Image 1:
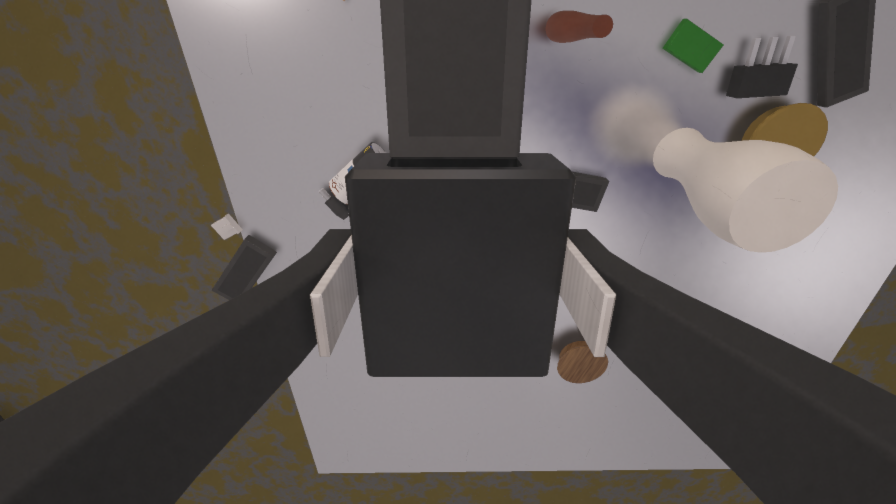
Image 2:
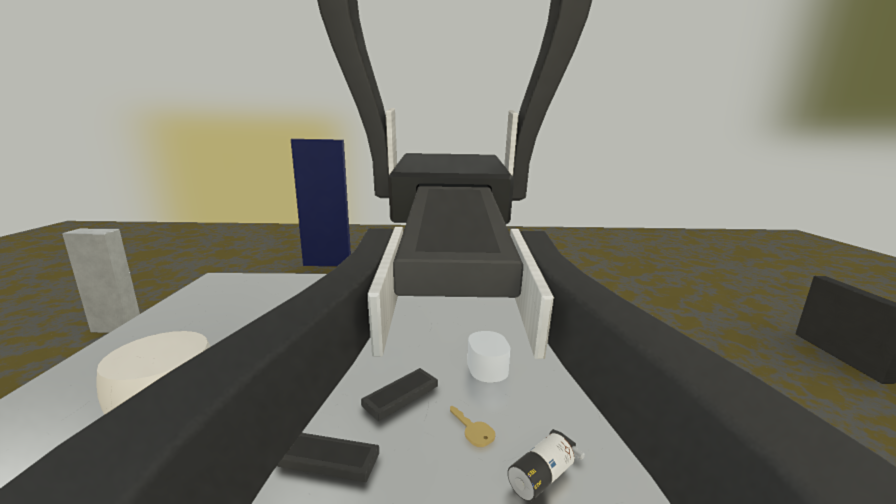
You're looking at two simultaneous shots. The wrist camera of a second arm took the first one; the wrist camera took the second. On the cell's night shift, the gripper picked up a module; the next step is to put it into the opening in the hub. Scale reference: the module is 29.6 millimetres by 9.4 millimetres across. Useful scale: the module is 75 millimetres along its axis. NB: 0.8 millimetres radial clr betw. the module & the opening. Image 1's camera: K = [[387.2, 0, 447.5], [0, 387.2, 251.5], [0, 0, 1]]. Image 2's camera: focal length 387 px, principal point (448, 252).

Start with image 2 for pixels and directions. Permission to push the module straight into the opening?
Yes. It's lined up and straight, so slide it straight in.
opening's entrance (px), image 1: (454, 161)
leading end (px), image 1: (454, 155)
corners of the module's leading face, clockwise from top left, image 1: (395, 151), (512, 151), (517, 158), (391, 158)
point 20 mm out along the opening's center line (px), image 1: (454, 68)
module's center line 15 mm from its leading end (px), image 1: (454, 86)
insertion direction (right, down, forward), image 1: [0.00, 0.90, 0.43]
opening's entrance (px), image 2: (453, 197)
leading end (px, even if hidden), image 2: (453, 198)
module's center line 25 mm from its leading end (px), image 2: (454, 215)
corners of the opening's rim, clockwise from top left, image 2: (415, 183), (492, 184), (490, 210), (416, 209)
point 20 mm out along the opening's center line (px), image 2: (454, 210)
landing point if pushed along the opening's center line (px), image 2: (453, 197)
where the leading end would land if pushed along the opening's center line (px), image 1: (454, 161)
